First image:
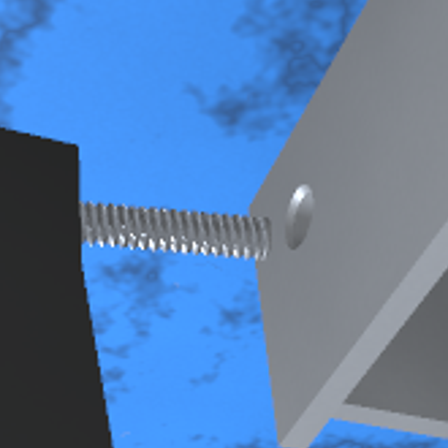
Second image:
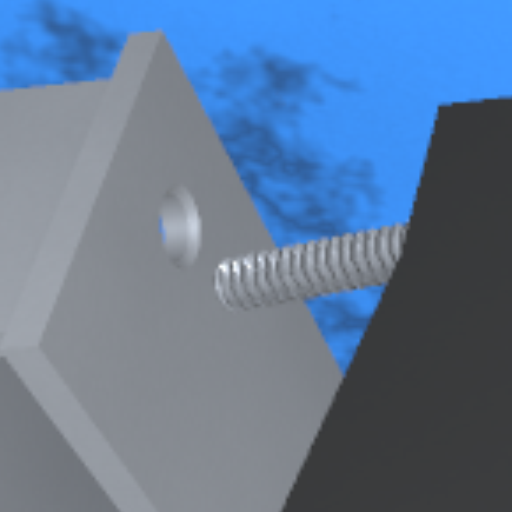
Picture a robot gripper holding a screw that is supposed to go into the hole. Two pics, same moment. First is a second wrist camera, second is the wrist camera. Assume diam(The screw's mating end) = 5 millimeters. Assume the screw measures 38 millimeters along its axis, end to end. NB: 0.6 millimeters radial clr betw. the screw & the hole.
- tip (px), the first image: [266, 239]
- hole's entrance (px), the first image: [298, 217]
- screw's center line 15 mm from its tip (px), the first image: [131, 226]
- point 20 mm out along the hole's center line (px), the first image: [133, 181]
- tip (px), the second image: [228, 285]
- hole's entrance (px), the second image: [180, 226]
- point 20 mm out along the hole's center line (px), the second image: [397, 206]
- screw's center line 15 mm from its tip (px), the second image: [385, 255]
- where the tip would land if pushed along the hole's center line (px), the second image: [170, 290]
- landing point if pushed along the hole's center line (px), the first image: [311, 248]
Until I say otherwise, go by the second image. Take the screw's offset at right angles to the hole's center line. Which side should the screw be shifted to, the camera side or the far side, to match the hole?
The far side, 3.1 mm.
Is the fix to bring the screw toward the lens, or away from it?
Away from the lens, 3.1 mm.
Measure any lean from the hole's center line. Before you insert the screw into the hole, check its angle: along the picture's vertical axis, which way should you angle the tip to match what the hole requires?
Up
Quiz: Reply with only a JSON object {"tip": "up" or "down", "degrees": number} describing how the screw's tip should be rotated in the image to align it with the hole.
{"tip": "up", "degrees": 5}
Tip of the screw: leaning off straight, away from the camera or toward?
Away
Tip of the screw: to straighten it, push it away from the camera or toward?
Toward
